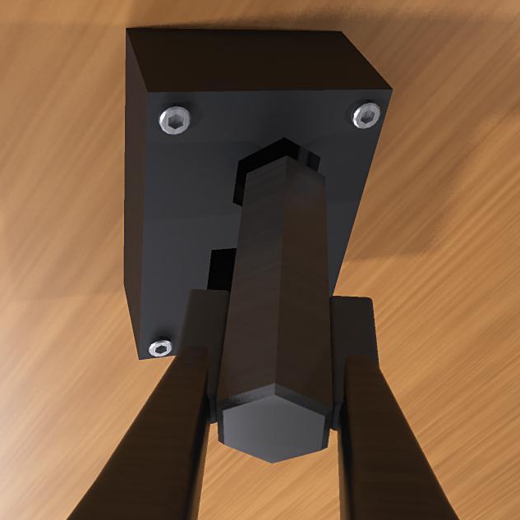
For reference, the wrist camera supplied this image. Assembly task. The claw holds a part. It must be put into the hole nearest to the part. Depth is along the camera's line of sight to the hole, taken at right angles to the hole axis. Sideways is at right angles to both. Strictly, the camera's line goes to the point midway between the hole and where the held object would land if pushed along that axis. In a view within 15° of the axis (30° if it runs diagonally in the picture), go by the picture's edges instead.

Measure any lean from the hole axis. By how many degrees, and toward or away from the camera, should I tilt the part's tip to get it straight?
10.8 degrees, toward the camera.
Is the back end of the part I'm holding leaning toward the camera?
Yes.
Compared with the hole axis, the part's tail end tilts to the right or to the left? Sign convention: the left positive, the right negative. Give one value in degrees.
+16.8
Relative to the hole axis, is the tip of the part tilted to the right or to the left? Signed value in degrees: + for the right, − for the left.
+16.8
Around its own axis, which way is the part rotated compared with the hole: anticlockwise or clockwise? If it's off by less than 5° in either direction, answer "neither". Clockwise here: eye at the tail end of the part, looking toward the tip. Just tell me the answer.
anticlockwise
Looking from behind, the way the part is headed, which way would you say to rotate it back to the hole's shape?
Clockwise.
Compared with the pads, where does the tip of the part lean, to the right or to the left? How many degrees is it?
0.0°
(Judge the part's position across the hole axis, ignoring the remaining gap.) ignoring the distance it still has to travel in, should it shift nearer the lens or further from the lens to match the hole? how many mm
further from the lens, 0.7 mm
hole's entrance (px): (276, 180)
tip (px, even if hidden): (285, 190)
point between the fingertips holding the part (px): (279, 306)
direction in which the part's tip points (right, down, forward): [0.07, -0.64, 0.77]
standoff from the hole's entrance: 5.6 mm
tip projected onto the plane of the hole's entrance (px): (277, 176)
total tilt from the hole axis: 19.9°
